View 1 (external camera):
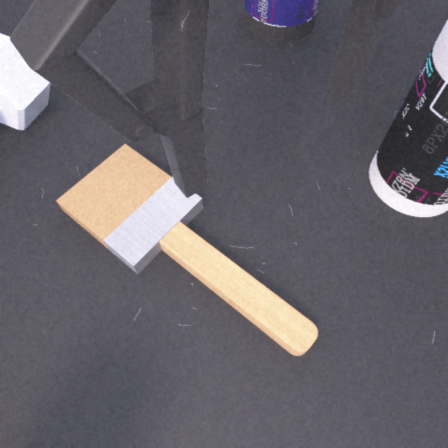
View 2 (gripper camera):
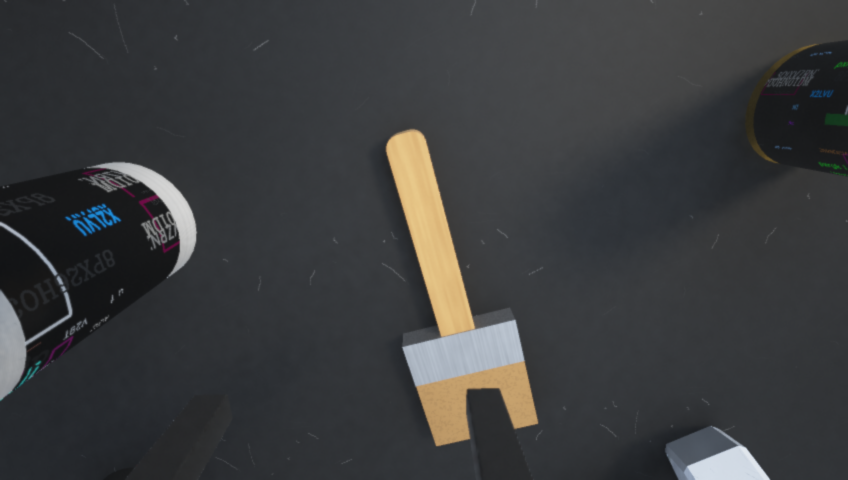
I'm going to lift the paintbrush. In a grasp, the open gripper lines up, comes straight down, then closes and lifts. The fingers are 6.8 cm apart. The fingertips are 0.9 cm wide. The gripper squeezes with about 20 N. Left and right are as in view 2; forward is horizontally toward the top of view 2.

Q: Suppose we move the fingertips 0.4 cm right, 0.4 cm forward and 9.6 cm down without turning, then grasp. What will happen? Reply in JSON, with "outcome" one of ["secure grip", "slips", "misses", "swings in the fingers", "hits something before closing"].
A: {"outcome": "hits something before closing"}
